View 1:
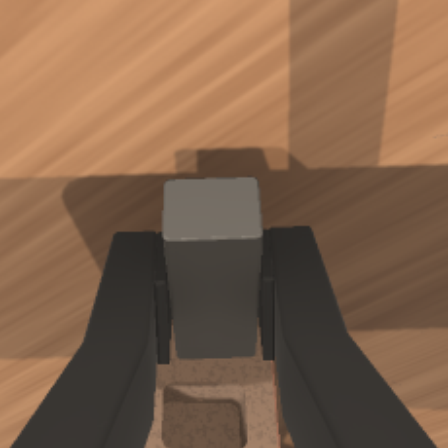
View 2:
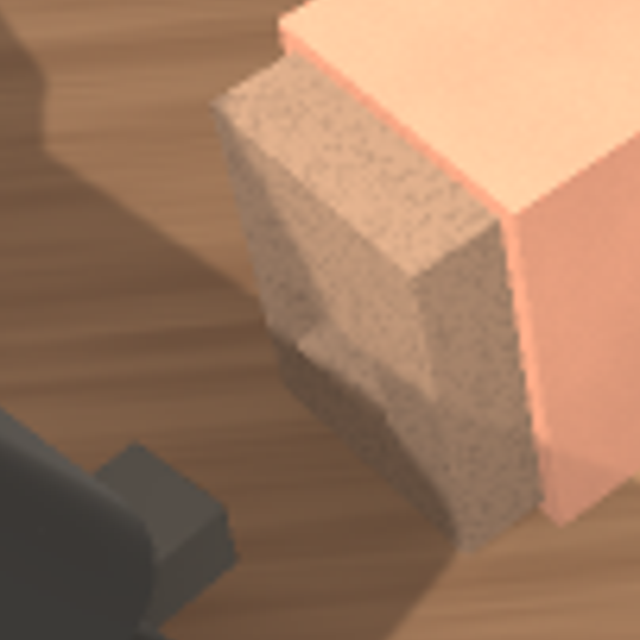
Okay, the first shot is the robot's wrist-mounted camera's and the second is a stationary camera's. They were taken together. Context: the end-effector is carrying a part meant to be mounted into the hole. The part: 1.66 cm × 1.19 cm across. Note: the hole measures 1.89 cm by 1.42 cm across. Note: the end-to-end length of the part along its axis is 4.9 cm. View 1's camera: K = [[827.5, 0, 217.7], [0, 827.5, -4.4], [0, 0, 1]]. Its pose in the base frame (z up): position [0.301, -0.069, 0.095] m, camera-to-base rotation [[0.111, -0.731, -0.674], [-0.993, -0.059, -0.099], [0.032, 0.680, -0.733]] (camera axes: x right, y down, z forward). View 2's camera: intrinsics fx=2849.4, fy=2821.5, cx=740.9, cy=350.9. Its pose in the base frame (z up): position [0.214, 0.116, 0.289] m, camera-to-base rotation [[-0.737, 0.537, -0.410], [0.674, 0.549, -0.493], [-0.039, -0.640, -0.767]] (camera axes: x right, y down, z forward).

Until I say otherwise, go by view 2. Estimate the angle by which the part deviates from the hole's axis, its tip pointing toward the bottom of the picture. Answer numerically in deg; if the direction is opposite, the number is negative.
-4
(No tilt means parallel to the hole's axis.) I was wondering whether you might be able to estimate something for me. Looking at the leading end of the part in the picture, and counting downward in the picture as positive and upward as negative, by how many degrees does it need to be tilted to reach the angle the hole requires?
+4°
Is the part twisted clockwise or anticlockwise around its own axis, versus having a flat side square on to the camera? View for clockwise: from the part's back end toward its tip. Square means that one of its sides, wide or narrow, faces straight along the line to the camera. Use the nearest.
anticlockwise
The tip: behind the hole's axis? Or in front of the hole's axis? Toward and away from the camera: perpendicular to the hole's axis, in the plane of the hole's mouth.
behind
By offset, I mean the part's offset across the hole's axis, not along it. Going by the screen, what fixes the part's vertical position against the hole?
Bring it higher
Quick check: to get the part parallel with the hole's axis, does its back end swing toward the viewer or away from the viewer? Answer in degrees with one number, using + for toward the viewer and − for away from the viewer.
-6
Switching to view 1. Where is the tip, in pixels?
(215, 330)
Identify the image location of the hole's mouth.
(204, 415)
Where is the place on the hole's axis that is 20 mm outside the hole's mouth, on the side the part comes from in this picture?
(214, 378)
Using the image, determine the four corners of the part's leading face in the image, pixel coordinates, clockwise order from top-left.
(176, 304), (253, 301), (256, 357), (176, 360)
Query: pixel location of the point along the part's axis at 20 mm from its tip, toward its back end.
(214, 286)
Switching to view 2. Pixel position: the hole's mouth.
(334, 353)
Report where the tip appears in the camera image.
(187, 501)
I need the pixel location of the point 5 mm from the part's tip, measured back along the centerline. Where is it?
(156, 526)
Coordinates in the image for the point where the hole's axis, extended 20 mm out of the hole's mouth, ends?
(201, 442)
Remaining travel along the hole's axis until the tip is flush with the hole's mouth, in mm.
23.9 mm
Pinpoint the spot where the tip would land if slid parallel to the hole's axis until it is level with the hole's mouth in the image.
(343, 395)
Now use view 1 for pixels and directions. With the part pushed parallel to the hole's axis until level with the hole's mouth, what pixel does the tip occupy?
(204, 377)
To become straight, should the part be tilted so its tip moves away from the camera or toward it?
It should be tilted so its tip moves toward the camera.
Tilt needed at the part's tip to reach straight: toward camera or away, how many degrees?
Toward, 4°
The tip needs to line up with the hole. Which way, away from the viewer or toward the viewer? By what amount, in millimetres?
8.0 mm toward
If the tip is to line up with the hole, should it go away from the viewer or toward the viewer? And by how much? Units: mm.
8.0 mm toward
